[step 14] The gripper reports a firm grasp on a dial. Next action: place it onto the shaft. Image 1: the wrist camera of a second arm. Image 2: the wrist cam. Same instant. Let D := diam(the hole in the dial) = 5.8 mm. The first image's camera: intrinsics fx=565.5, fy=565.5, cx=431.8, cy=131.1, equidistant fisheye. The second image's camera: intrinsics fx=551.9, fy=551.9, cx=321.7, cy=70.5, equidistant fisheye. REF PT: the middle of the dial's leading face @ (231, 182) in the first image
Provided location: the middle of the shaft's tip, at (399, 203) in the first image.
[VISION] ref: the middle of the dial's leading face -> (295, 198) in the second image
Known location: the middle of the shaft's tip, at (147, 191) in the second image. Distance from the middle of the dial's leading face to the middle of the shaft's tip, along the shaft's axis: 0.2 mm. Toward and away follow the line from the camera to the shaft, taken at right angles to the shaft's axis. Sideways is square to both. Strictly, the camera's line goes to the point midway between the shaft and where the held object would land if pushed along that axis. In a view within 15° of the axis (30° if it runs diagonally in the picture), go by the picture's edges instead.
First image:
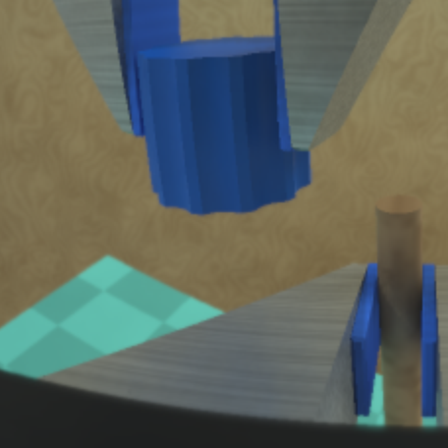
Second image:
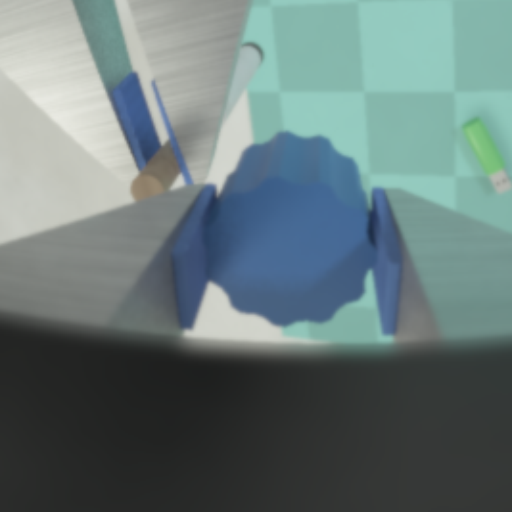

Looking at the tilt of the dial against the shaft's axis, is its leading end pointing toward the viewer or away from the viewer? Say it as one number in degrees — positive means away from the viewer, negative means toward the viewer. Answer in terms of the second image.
0
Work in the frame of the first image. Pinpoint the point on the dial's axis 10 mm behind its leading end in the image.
(225, 107)
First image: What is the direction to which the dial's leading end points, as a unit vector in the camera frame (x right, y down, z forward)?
[-0.01, 0.96, 0.27]
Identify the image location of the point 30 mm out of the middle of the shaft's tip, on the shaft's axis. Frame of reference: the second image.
(69, 299)
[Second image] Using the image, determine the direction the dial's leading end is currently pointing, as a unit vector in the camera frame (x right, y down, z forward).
[0.00, -0.18, 0.98]
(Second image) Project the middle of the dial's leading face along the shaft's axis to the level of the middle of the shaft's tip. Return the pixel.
(295, 197)
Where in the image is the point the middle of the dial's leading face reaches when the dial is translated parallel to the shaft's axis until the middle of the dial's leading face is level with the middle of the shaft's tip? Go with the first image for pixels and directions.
(232, 183)
